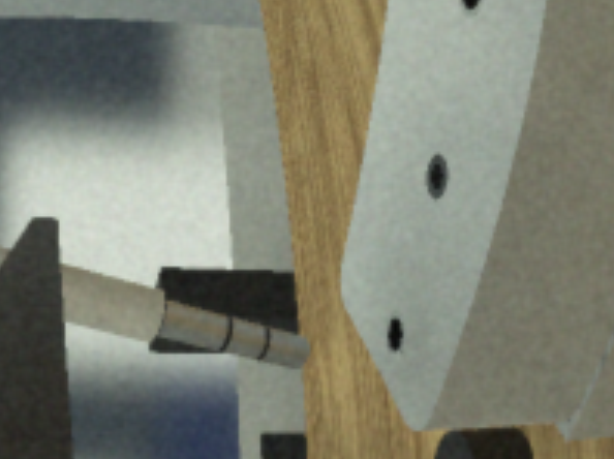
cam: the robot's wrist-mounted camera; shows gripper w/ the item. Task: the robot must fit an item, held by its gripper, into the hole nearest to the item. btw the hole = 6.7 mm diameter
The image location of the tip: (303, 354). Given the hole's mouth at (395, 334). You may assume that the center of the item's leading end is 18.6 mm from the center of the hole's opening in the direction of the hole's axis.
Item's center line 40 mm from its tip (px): (99, 301)
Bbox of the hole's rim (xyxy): [388, 317, 402, 351]
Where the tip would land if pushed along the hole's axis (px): (393, 354)
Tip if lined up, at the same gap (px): (305, 333)
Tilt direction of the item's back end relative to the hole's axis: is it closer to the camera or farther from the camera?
Closer
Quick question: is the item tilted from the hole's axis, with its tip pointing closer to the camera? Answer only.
No
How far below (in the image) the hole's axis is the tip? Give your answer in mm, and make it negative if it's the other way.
3.8
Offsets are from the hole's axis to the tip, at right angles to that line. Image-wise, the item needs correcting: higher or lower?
Higher
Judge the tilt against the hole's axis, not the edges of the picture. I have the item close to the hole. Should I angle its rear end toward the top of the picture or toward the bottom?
Bottom
